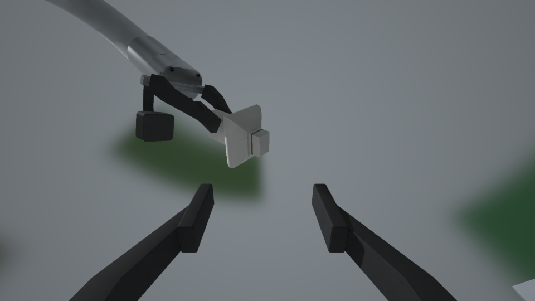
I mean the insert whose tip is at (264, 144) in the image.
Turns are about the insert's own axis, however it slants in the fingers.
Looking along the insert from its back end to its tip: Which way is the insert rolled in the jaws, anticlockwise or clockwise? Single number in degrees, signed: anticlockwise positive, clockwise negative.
-20
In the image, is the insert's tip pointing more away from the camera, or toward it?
toward
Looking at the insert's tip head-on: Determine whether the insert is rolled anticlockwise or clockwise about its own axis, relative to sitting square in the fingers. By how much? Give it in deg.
20° anticlockwise
